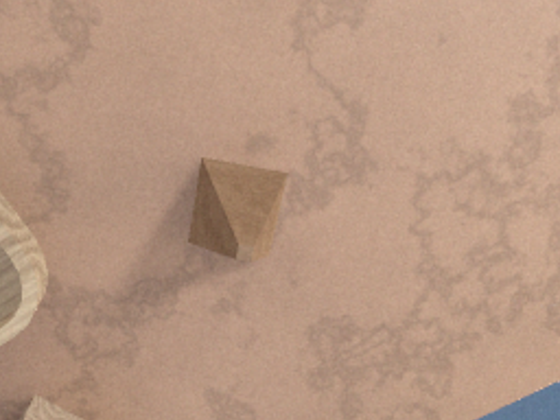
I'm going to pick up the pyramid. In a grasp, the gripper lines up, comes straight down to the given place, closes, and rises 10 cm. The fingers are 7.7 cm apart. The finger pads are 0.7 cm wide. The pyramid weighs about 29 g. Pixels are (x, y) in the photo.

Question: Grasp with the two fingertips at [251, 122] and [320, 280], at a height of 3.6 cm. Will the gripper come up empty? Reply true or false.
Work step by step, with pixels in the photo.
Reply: Way in: clear.
Between the pads: nothing. They close 0.3 cm to the side of it.
Answer: true
